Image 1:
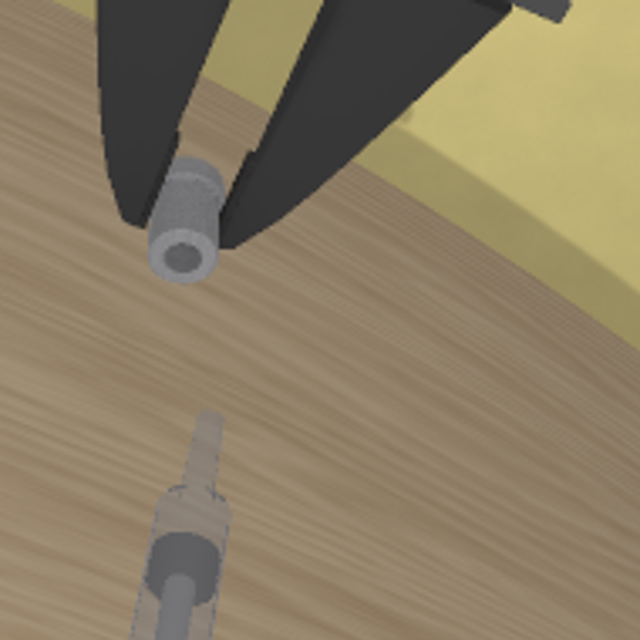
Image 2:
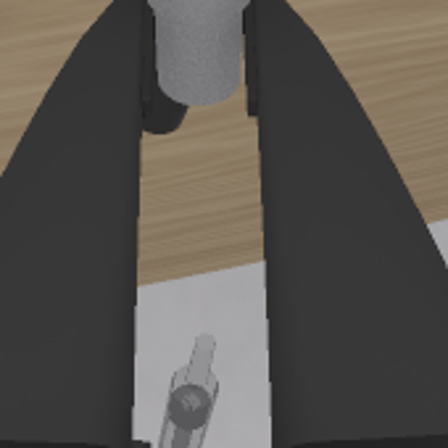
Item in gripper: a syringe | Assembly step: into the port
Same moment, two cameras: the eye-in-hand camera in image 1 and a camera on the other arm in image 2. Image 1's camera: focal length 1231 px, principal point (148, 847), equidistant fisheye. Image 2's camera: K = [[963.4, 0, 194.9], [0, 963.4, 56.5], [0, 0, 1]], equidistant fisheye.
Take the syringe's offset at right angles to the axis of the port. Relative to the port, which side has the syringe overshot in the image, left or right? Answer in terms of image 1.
Right
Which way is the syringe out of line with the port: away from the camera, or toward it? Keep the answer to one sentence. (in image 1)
It is out of line toward the camera.
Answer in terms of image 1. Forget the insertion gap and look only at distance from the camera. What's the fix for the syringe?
Move it away from the camera.
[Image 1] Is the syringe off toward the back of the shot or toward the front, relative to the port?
Toward the front
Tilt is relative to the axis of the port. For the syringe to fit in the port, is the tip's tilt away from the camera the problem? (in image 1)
Yes
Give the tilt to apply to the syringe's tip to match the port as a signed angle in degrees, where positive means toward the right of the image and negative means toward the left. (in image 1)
-6°
